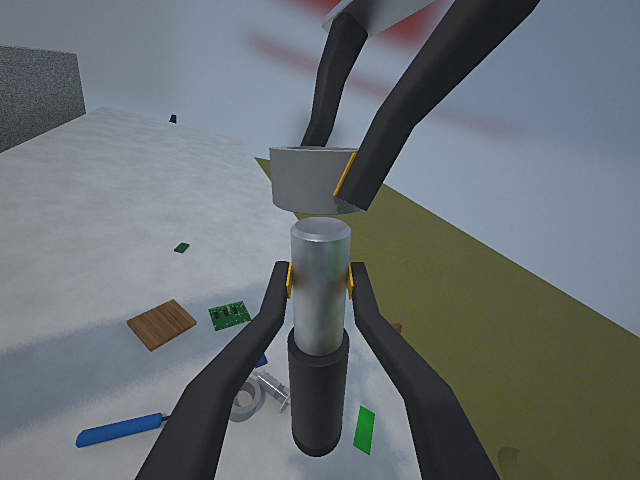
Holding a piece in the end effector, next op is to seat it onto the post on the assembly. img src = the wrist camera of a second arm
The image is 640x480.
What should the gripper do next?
It's lined up and straight, so push it straight on.
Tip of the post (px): [320, 224]
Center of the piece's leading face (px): [321, 200]
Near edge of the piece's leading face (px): [320, 215]
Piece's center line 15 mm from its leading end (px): [322, 161]
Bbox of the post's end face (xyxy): [294, 216, 346, 234]
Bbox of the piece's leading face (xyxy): [272, 190, 369, 215]
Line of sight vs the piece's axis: 75.8°
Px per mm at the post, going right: 2.4
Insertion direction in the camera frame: [-0.02, 0.91, 0.40]
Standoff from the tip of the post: 10.3 mm
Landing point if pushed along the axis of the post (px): [320, 224]
